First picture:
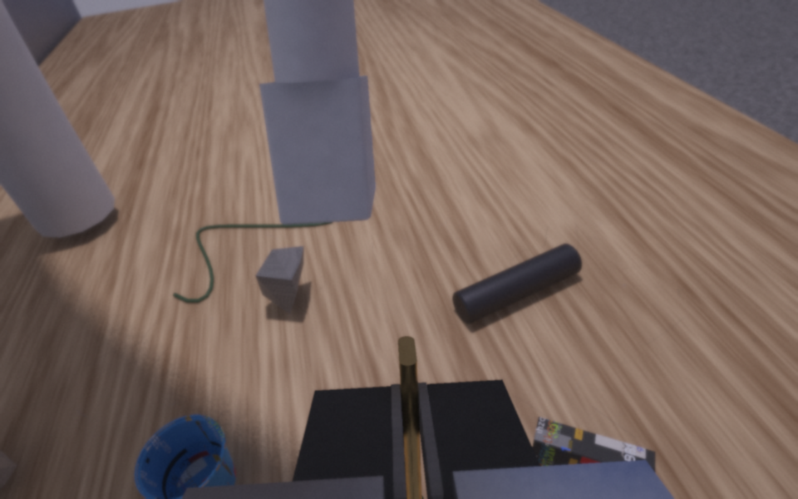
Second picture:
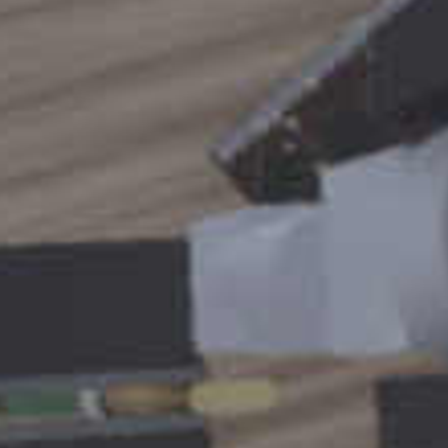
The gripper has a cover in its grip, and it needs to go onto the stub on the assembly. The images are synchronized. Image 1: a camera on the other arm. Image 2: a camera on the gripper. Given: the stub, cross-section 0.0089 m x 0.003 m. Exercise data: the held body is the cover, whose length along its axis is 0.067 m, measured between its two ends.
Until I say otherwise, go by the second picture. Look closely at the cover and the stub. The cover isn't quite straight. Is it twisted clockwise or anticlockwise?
clockwise
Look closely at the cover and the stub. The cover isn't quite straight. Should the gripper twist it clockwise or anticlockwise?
anticlockwise
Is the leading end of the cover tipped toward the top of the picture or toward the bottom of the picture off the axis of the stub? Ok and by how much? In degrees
Down, 1°
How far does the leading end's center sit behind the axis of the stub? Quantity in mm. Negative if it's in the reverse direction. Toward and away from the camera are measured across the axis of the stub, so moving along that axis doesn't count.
-2
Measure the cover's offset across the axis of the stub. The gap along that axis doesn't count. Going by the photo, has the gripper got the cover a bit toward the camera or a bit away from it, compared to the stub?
A bit toward the camera, 2 mm.
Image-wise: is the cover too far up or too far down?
Too far up
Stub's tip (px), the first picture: [407, 350]
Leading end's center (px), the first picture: [333, 204]
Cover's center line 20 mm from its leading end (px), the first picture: [317, 54]
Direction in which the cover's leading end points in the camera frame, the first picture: [0.05, 0.93, 0.36]
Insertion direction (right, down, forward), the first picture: [0.04, 0.93, 0.36]
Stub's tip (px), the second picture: [232, 395]
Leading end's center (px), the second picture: [287, 285]
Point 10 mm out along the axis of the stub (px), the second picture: [261, 395]
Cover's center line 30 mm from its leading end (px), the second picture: [399, 265]
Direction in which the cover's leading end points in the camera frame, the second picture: [-0.35, -0.02, 0.94]
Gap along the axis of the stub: 26 mm
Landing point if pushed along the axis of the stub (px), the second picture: [208, 297]
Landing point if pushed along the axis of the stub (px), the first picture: [348, 359]
